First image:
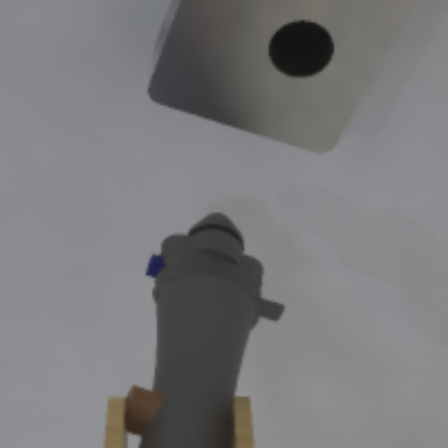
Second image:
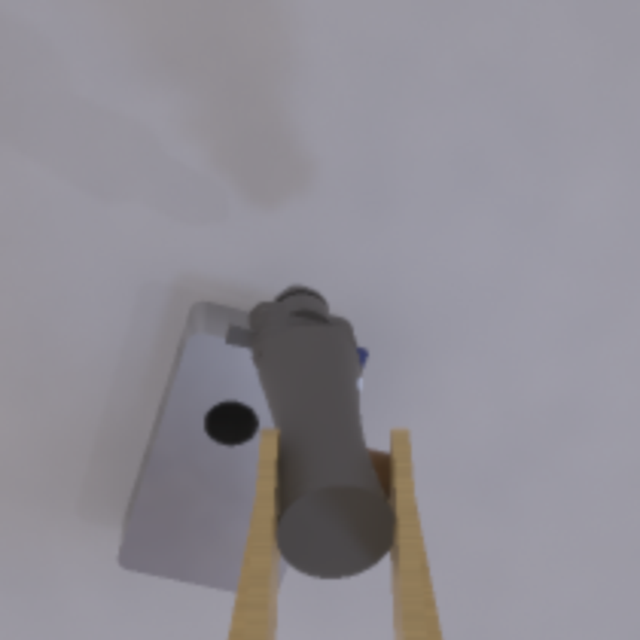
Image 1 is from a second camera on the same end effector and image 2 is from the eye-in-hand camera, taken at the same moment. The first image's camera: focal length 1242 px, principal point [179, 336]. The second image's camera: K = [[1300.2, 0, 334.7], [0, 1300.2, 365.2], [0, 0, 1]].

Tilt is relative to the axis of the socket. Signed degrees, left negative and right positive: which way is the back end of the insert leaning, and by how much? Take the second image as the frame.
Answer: +3°
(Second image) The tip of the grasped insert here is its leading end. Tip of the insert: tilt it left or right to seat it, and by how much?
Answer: Right by 3°
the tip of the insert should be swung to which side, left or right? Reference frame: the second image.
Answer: right
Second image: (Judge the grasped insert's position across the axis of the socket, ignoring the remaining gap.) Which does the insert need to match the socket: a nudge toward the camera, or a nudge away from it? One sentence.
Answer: It needs a nudge away from the camera.
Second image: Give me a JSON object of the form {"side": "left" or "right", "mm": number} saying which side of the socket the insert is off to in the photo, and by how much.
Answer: {"side": "right", "mm": 11.3}
